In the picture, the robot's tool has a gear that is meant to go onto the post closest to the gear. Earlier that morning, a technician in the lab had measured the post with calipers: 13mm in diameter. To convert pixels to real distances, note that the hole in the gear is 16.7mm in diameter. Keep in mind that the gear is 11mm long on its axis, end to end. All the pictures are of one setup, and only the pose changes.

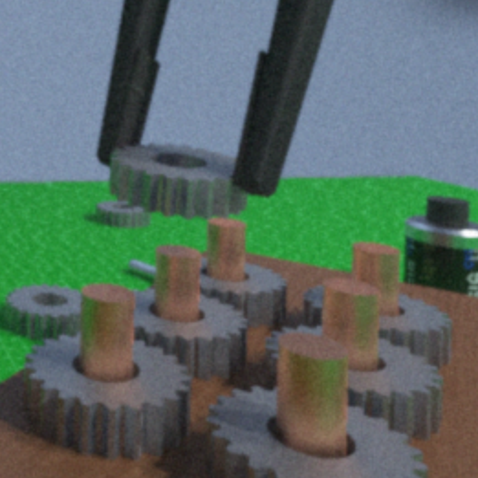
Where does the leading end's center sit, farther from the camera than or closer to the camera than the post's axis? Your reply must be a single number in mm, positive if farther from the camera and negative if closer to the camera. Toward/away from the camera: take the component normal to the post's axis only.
1.6

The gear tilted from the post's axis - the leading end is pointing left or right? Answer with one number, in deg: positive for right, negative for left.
-2.6

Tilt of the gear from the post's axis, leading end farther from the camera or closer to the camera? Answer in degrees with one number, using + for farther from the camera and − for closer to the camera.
6.4
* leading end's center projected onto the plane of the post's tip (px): (174, 249)

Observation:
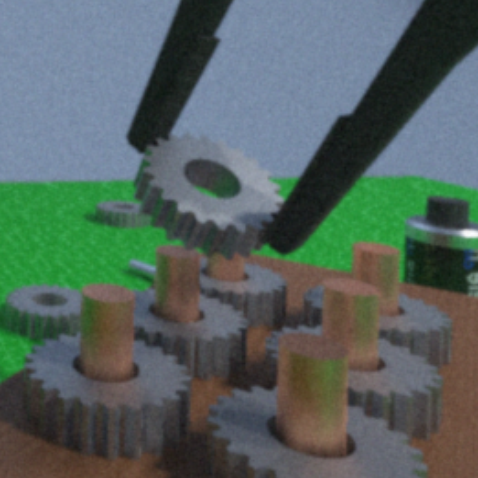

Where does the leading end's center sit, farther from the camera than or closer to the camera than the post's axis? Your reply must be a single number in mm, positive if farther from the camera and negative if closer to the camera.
-1.8

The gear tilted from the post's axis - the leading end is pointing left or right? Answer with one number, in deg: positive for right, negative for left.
-16.0

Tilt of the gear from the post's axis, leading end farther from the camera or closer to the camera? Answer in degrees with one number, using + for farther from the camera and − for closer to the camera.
28.8
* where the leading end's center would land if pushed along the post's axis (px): (198, 255)

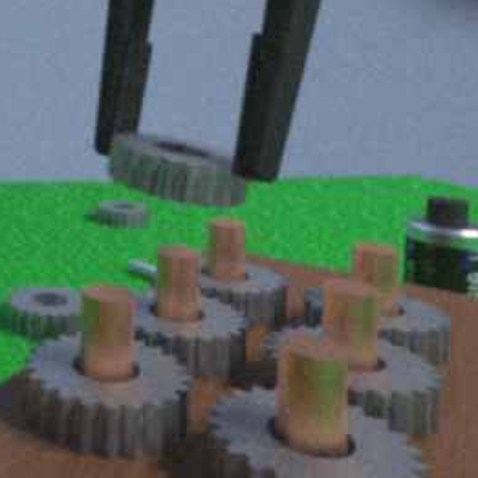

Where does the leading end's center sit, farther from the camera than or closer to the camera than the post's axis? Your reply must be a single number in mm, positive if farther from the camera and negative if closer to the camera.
-3.0

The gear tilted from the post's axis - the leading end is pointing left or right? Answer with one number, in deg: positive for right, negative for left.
-8.3

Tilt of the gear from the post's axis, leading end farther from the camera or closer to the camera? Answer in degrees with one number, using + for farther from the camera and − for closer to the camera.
2.9
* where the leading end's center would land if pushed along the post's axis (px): (172, 253)

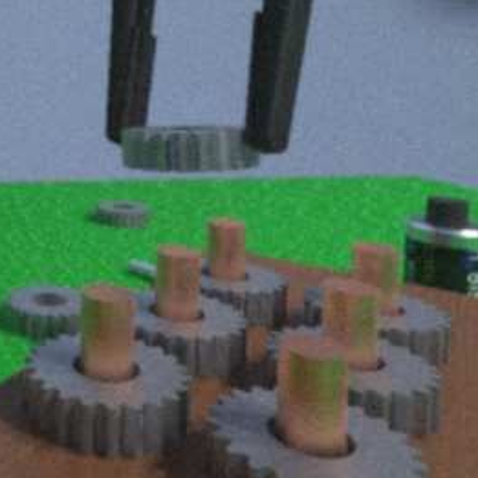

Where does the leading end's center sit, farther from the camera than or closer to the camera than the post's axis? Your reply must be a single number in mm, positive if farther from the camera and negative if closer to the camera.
4.4

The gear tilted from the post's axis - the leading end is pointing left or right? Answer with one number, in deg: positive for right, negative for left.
4.4

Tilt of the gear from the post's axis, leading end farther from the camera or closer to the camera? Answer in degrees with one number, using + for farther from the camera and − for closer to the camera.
-2.4
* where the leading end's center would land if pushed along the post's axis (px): (187, 248)

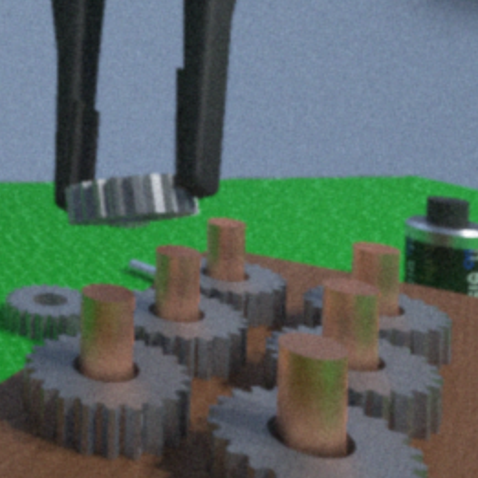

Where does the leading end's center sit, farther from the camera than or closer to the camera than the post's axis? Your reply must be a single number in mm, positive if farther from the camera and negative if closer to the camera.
6.1

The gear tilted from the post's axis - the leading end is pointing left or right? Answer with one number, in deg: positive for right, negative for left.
9.8

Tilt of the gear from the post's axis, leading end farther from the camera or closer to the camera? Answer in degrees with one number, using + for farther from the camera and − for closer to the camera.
-17.2
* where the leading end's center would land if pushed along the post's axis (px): (132, 241)

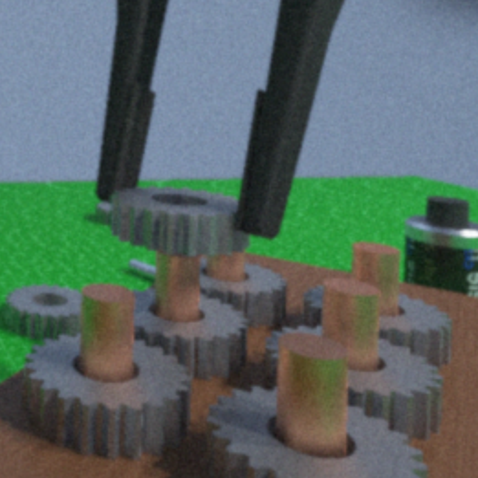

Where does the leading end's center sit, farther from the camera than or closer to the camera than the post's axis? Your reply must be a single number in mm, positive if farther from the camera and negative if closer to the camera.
0.0

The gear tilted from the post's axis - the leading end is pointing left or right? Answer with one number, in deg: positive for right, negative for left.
0.0

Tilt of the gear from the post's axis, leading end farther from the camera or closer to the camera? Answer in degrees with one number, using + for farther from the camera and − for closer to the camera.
0.0
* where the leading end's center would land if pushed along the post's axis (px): (177, 251)

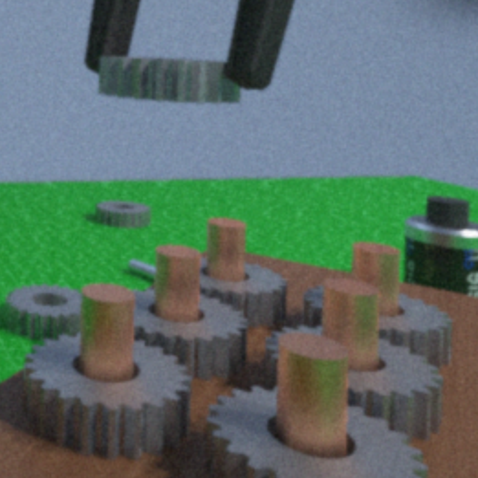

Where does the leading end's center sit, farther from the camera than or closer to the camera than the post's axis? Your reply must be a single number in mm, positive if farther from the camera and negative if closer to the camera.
-5.8

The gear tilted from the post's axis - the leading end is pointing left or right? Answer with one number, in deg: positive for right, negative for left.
-1.0

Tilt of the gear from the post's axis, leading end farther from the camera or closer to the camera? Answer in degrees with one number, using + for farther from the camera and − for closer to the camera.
0.6
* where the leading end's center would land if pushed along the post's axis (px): (163, 255)
